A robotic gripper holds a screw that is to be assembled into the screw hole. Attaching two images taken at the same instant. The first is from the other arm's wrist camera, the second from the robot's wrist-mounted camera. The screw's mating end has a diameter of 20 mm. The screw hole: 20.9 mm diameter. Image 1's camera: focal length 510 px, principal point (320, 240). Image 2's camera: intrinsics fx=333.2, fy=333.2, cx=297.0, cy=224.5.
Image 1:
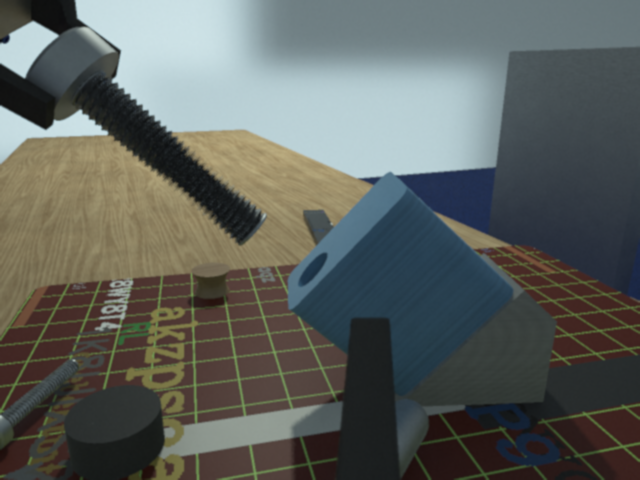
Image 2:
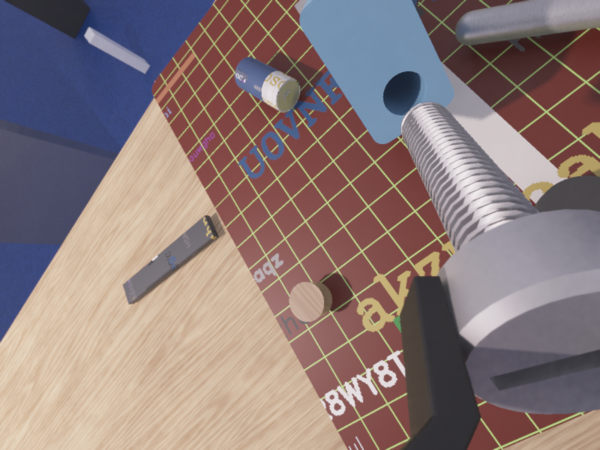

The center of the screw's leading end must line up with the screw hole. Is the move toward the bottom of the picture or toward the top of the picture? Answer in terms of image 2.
Up
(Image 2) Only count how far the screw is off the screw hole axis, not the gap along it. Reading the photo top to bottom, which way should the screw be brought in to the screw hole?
Toward the top
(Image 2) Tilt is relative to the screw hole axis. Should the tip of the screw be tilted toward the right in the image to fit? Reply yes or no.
no
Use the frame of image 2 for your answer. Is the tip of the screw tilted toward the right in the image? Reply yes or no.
yes
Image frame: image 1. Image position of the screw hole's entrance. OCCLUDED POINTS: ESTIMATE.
(312, 269)
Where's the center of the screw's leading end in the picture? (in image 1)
(253, 230)
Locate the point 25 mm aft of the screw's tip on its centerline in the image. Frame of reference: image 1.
(211, 194)
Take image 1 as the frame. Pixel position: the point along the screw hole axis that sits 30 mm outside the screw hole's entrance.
(264, 229)
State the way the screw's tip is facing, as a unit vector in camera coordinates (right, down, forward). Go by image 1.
[0.72, 0.65, 0.24]
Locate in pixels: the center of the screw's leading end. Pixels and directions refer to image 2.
(424, 124)
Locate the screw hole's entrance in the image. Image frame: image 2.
(404, 94)
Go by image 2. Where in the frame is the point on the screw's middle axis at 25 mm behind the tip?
(440, 149)
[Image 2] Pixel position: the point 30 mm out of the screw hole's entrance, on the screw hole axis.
(420, 113)
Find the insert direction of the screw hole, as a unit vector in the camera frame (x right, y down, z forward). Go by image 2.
[0.04, -0.59, 0.81]
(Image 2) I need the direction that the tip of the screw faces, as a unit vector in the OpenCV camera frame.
[0.08, -0.59, 0.80]
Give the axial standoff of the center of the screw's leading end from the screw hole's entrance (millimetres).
33
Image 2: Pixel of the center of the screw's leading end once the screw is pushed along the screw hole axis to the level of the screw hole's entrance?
(406, 101)
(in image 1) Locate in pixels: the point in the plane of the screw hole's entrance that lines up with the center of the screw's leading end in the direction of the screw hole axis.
(307, 274)
